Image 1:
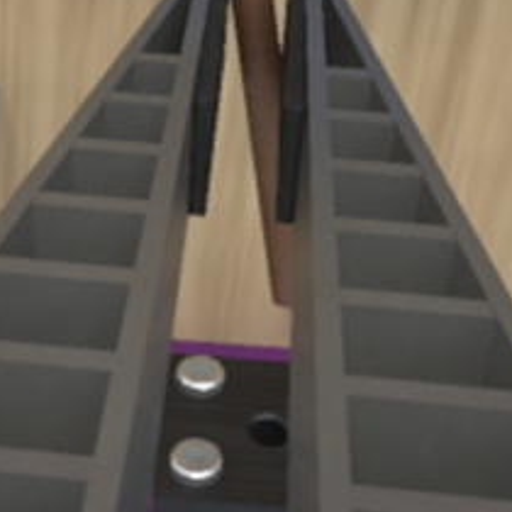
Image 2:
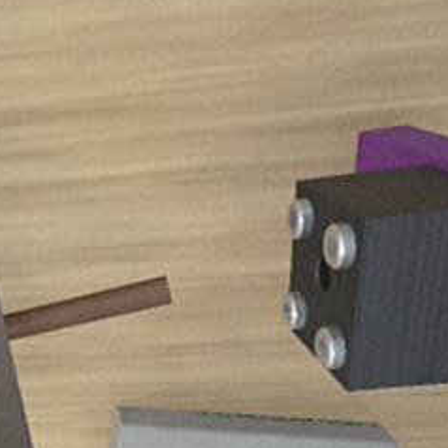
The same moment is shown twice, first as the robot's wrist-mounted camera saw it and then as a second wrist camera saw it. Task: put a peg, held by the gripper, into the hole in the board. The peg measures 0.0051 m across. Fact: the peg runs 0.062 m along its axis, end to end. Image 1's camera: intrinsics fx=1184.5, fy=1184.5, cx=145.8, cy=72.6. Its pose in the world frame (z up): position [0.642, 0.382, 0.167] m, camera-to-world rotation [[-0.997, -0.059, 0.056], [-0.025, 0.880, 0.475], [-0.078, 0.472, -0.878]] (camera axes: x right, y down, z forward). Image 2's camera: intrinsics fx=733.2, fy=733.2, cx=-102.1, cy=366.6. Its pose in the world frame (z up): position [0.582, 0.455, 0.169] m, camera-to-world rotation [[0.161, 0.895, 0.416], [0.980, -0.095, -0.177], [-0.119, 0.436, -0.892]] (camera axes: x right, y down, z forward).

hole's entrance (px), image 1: [269, 430]
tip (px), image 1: [291, 297]
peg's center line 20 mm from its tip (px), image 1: [273, 158]
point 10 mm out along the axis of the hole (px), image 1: [274, 376]
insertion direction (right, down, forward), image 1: [-0.03, 0.88, 0.47]
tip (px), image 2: [169, 289]
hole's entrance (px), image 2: [322, 274]
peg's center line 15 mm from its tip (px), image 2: [83, 309]
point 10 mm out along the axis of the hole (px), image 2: [259, 281]
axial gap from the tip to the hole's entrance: 25.2 mm
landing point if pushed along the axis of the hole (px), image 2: [326, 272]
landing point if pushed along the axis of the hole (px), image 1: [276, 439]
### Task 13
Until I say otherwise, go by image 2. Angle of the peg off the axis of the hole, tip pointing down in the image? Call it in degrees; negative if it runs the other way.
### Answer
-8
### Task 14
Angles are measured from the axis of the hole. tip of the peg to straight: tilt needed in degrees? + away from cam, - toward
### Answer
+11°
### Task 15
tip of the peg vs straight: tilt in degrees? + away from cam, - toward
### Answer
-11°
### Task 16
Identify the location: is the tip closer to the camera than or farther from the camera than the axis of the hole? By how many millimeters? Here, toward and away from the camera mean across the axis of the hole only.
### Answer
1.8 mm closer
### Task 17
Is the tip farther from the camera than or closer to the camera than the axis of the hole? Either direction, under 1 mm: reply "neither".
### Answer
closer
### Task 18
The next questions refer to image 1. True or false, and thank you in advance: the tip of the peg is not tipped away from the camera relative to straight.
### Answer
True
